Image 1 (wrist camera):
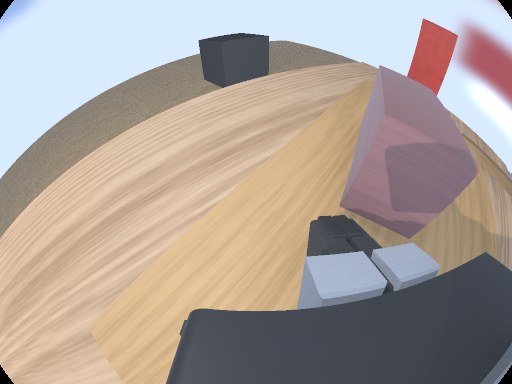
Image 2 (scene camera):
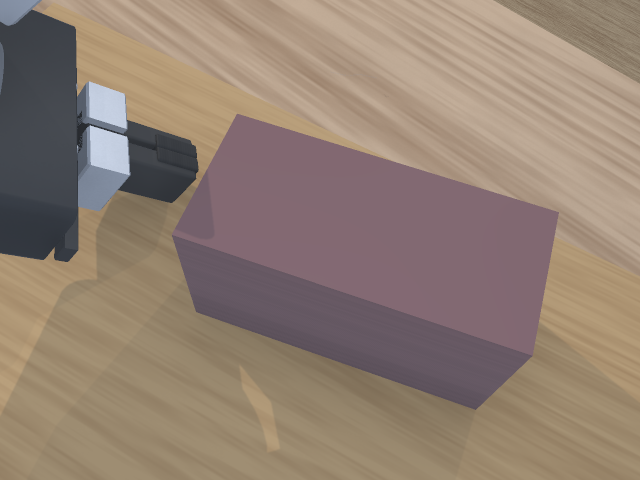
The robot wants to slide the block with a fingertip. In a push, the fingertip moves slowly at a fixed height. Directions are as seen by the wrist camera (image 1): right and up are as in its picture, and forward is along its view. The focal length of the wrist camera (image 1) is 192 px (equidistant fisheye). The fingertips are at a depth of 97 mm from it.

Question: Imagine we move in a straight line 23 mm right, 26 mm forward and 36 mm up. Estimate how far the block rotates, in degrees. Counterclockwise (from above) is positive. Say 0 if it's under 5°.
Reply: -8

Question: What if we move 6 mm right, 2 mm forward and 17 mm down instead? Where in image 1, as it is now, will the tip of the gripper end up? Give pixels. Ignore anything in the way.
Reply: (334, 264)
